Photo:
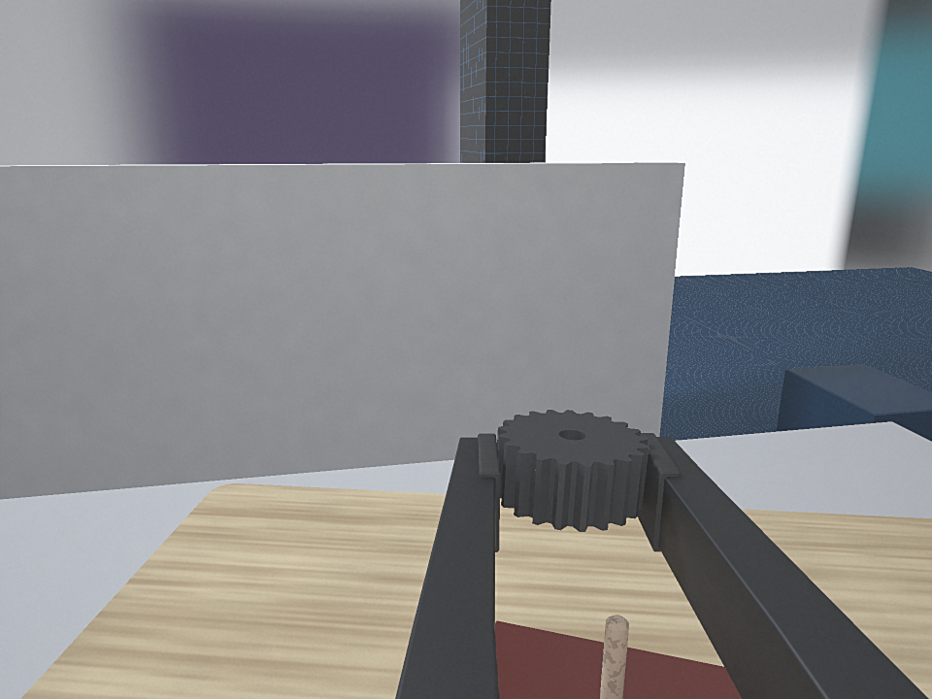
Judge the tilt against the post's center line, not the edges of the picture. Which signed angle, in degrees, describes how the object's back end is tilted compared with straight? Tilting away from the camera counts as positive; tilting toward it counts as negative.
+3°
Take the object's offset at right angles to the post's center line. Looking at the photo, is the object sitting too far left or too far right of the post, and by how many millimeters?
Too far left, 17 mm
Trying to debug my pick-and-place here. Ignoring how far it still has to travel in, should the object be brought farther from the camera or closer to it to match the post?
Closer
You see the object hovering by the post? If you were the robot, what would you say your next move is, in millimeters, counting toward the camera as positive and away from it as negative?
+12 mm
